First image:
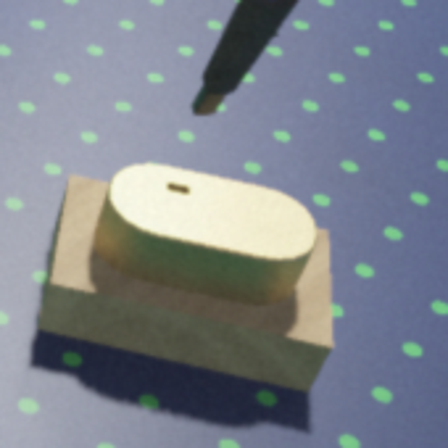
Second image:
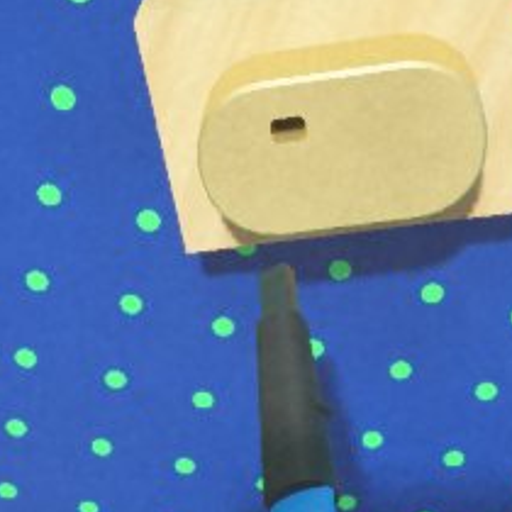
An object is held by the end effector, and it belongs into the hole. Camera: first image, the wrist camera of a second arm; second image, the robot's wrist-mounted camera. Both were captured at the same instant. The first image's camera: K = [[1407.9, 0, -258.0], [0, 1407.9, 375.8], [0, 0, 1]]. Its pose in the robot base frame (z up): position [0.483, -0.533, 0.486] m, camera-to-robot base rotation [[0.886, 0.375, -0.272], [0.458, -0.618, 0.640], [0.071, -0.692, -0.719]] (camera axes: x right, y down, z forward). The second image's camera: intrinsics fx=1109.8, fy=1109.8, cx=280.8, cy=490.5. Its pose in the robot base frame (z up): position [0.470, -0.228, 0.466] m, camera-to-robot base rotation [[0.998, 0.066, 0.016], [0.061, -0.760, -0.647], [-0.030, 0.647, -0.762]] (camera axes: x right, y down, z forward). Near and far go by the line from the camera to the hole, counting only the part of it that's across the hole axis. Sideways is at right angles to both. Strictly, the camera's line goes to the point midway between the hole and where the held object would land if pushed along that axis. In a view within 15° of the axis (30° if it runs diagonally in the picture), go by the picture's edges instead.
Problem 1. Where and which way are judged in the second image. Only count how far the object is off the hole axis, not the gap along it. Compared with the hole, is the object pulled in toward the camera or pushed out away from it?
Pushed out
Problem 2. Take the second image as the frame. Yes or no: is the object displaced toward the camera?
No
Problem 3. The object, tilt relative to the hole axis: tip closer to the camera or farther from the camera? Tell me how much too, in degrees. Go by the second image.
Closer, 18°
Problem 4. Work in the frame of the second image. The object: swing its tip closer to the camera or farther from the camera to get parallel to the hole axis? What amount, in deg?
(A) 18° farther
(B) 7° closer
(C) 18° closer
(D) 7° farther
A
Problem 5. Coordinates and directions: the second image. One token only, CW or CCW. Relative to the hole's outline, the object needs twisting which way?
CW
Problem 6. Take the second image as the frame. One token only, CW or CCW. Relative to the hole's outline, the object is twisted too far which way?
CCW
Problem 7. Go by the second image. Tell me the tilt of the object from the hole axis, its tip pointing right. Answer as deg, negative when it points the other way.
-8
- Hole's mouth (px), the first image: [178, 188]
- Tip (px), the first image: [203, 109]
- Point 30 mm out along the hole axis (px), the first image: [226, 60]
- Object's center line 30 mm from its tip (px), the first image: [265, 3]
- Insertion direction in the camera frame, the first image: [-0.07, 0.69, 0.72]
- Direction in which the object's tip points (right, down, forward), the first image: [-0.04, 0.41, 0.91]
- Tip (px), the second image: [275, 274]
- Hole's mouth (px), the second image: [288, 129]
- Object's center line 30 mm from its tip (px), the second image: [298, 473]
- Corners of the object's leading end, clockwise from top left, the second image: [255, 275], [284, 260], [296, 273], [267, 287]
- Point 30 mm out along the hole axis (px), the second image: [282, 231]
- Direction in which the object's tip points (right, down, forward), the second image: [-0.09, -0.85, 0.51]
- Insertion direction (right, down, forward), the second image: [0.03, -0.65, 0.76]
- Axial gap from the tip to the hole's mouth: 24.3 mm
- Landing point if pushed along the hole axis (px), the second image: [281, 190]
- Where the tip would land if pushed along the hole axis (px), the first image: [164, 212]
